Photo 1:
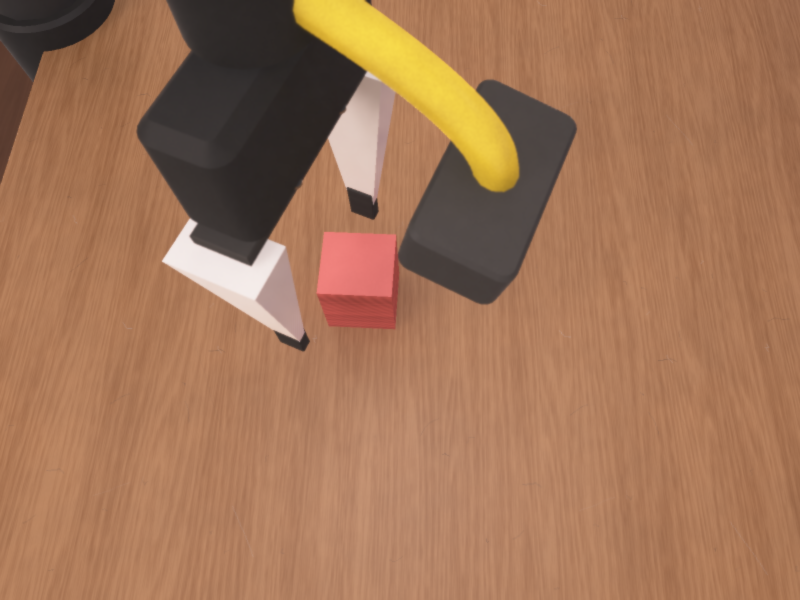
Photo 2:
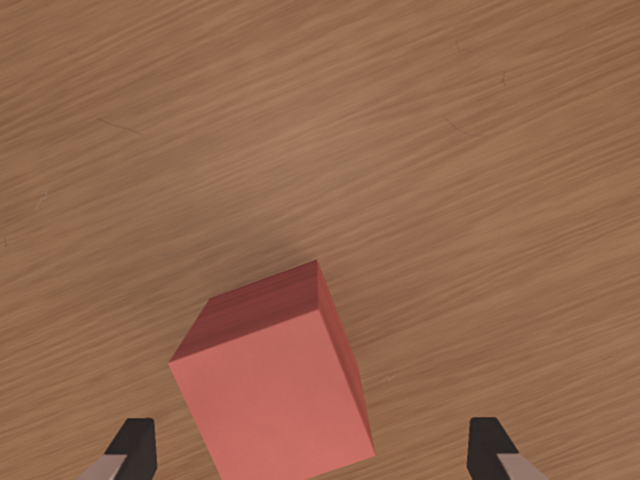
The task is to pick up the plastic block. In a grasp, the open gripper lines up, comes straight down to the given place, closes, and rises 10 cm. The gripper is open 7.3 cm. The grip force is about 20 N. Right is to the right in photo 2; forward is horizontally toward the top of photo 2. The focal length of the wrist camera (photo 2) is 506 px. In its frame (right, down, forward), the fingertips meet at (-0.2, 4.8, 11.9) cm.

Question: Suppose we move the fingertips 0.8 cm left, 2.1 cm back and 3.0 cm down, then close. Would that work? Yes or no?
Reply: No
